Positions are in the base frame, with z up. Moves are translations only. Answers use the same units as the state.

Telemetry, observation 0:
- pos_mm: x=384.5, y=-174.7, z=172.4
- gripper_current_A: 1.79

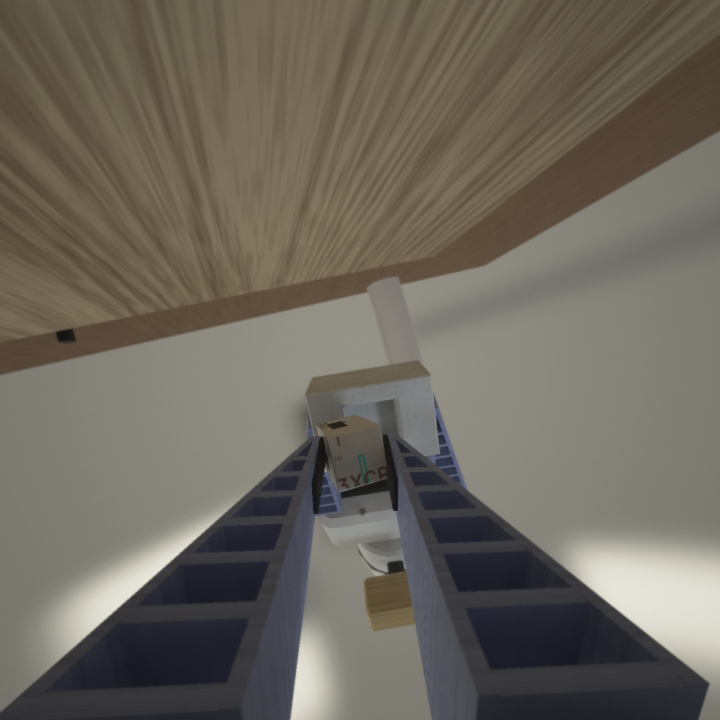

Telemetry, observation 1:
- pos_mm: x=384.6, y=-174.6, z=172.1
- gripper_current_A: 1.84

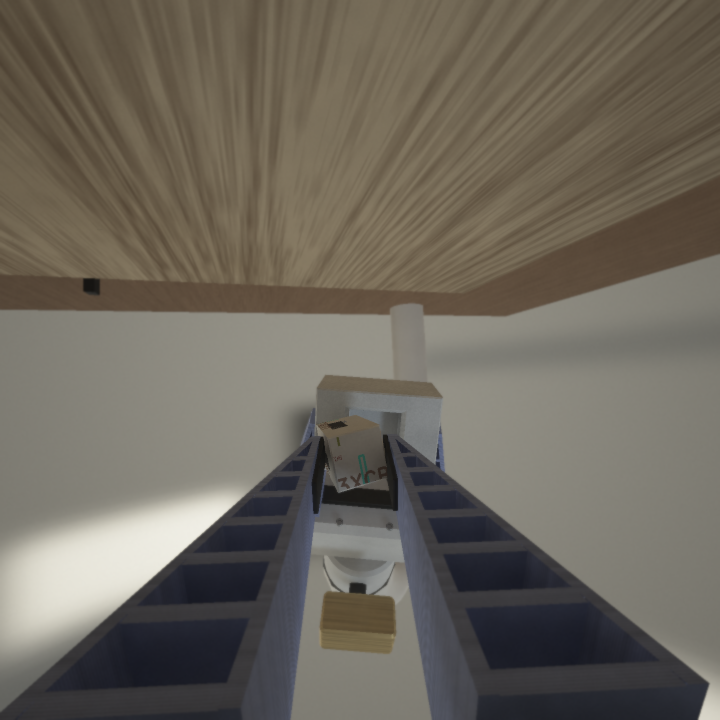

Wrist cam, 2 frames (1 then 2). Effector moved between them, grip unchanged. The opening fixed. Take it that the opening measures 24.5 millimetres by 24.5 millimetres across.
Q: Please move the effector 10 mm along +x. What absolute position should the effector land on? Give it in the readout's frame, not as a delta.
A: x=394.6, y=-174.6, z=172.1
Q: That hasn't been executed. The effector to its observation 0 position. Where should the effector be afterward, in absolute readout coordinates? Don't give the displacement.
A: x=384.5, y=-174.7, z=172.4
